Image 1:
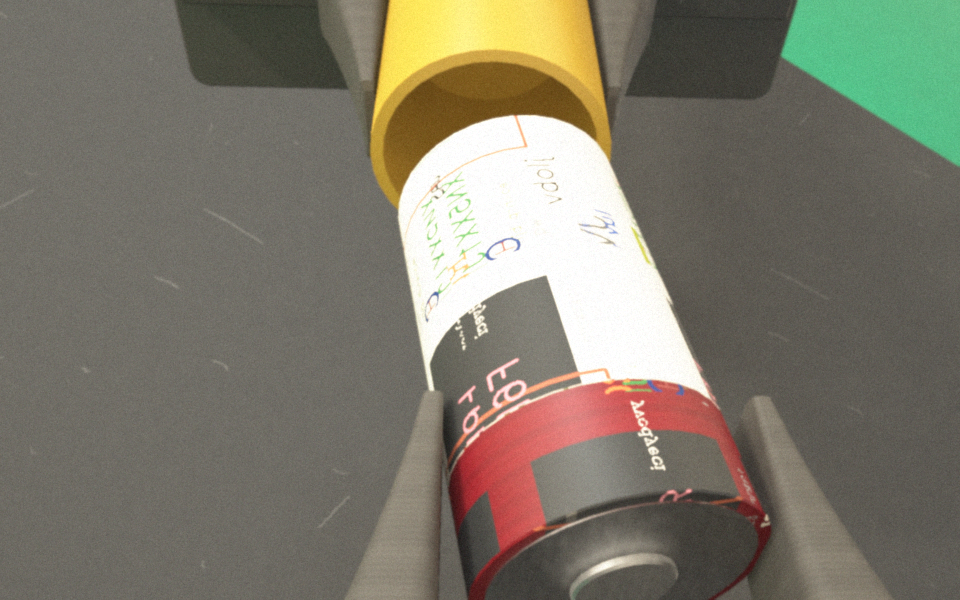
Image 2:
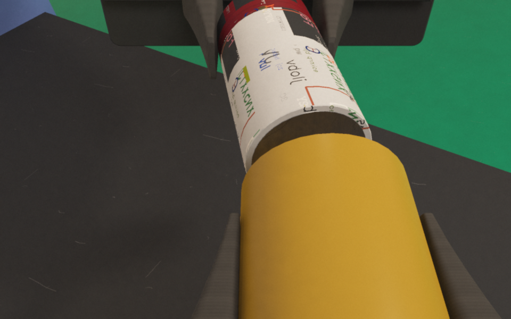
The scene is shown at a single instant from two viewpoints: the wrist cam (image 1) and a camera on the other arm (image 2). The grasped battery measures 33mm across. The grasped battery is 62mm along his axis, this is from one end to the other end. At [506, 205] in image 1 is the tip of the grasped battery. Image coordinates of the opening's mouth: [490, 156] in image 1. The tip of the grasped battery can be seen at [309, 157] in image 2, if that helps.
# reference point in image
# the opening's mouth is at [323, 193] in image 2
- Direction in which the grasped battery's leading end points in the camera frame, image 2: [0.18, 0.70, -0.69]
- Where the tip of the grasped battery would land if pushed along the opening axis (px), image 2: [313, 193]
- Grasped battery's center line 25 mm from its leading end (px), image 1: [544, 327]
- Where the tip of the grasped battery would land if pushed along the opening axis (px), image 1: [505, 156]
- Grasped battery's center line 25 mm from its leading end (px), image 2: [287, 97]
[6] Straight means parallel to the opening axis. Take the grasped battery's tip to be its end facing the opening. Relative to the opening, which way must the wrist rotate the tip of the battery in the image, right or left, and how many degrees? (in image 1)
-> Right, 10 degrees
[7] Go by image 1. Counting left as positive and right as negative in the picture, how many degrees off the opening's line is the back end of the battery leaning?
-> -10°
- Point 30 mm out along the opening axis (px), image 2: [312, 111]
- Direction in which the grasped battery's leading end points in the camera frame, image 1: [-0.18, -0.72, 0.67]
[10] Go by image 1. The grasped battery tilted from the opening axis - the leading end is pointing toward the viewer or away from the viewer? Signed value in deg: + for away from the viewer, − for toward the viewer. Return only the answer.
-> -1
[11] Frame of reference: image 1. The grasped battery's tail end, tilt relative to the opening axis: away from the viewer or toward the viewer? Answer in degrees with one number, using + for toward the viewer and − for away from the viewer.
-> -1
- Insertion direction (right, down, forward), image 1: [0.00, -0.72, 0.69]
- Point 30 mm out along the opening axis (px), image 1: [493, 289]
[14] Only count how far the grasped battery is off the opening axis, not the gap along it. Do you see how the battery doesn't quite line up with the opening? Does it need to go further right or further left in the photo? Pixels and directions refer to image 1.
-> It needs to go further left.
